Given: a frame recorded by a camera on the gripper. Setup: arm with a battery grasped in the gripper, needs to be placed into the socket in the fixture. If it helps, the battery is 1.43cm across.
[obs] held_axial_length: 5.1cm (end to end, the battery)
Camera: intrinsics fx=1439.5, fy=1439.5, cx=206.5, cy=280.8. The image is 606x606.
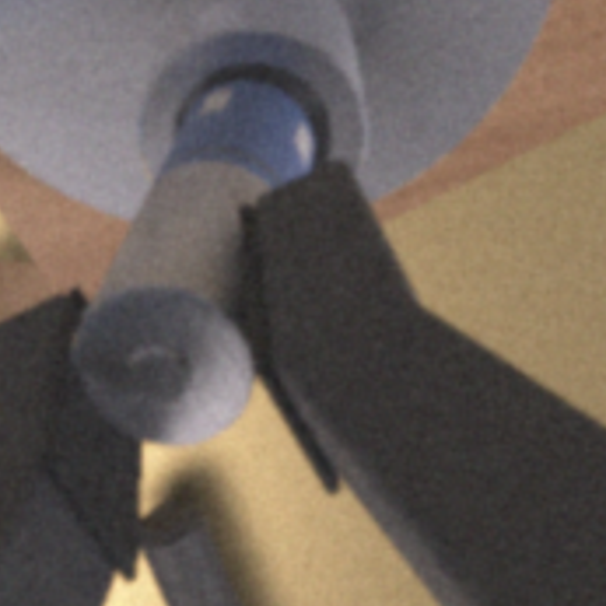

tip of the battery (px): (247, 143)
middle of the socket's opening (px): (252, 138)
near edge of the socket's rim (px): (254, 62)
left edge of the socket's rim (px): (173, 137)
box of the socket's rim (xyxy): [173, 63, 331, 210]
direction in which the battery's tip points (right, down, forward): [0.16, -0.43, 0.89]
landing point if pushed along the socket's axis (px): (247, 140)
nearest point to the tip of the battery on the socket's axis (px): (252, 142)

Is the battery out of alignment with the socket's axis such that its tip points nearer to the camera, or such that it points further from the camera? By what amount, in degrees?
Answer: 1° further

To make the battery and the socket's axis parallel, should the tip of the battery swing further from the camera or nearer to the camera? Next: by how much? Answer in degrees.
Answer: 1° nearer

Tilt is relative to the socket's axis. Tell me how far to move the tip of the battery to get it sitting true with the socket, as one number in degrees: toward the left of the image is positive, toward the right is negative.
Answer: 7°

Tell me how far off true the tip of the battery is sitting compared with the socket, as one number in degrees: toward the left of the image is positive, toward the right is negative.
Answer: -7°
